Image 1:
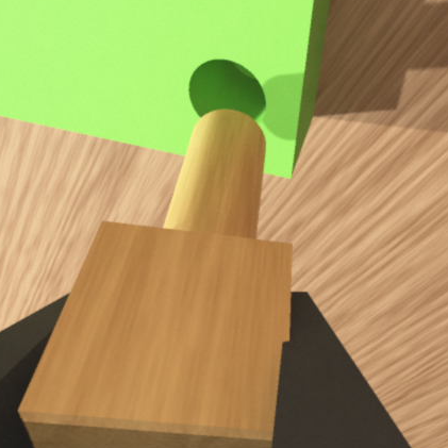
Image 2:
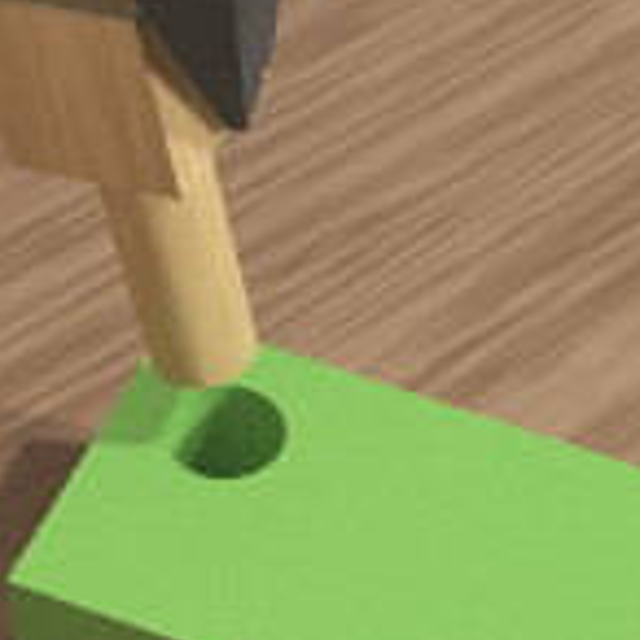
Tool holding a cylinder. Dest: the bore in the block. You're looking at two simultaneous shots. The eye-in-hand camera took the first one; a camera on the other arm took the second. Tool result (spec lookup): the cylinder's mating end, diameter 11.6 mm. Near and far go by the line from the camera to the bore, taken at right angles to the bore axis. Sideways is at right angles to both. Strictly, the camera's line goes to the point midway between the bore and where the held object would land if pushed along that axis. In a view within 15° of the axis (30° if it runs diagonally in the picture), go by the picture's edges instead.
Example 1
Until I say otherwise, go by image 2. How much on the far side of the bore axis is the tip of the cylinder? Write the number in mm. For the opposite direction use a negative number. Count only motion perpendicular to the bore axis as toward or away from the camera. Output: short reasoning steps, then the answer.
Image 2: leading end at (203, 349), bore at (224, 431)
Image 1: leading end at (229, 143), bore at (227, 98)
Let g be the gap along the axis, d the offset away from image 2's camera, and s the offset to the right in image 2
s ≈ -2.1 mm
In image 2 it looks 8.7 mm out along the axis: 0.65 g + 0.76 d = 8.7
In image 1 it looks 3.9 mm across the axis (right is positive): 0.8 d - 0.61 s = 3.9
Solving: g = 9.6 mm, d = 3.3 mm
Answer: 3.3
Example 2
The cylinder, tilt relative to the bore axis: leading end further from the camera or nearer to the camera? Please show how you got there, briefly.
If it were straight, the cylinder would be seen about 42° from end-on
It's seen about 46° from end-on
Its tail end leans 46 - 42 = 4° further from the camera, so its leading end points nearer to the camera
Answer: Nearer
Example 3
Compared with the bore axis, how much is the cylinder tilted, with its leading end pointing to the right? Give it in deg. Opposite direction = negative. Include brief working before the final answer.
Leading end at (203, 349)
30 mm back along its center line: (145, 137)
If it were straight, that would be at (197, 145)
The difference has a component of 51.9 px to the left
At about 10.24 px/mm, that's 51.9 / 10.24 = 5.1 mm
Its tail end leans asin(5.1 / 30) = 10° that way, so its leading end points to the right
Answer: 10
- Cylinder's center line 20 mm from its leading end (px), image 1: (212, 224)
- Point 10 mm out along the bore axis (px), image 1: (208, 128)
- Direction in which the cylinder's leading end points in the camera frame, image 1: [0.00, -0.70, 0.71]
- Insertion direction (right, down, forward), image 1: [0.18, -0.69, 0.70]
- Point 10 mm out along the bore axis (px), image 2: (223, 370)
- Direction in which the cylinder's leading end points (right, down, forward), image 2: [0.16, 0.63, 0.76]
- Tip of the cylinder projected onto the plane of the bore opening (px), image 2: (205, 408)
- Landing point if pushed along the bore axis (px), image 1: (245, 113)
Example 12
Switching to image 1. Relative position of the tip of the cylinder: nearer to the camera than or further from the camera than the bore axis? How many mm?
Further, 0.5 mm
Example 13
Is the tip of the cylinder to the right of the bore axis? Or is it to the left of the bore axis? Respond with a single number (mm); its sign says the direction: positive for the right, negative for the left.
3.9
